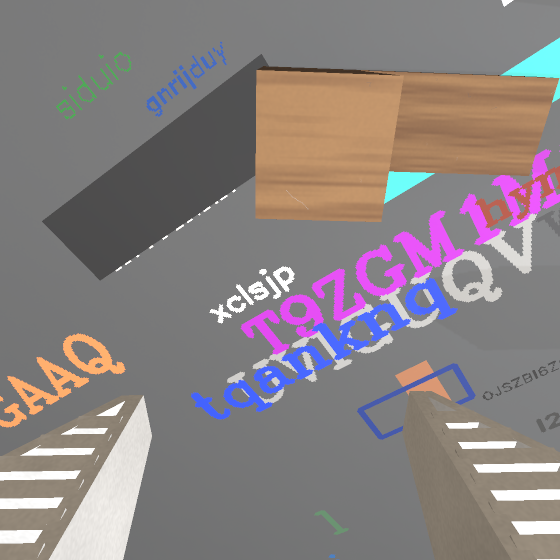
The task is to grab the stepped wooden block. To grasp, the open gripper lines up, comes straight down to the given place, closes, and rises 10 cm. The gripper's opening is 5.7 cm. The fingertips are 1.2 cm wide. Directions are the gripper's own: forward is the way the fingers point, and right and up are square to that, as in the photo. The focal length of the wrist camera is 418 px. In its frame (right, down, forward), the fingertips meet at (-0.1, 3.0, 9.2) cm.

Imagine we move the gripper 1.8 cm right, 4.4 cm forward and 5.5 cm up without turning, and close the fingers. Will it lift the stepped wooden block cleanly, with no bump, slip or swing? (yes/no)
yes

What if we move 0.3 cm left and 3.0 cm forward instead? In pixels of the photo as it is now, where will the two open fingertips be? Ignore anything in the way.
(167, 335) and (366, 333)

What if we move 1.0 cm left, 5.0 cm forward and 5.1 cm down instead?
(177, 414) and (325, 412)

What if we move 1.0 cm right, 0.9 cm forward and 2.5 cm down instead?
(208, 459) and (421, 455)

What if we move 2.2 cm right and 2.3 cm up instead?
(241, 328) and (531, 325)

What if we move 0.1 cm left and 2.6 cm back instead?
(101, 532) and (443, 526)

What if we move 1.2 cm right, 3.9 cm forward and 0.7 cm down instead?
(221, 336) and (404, 334)
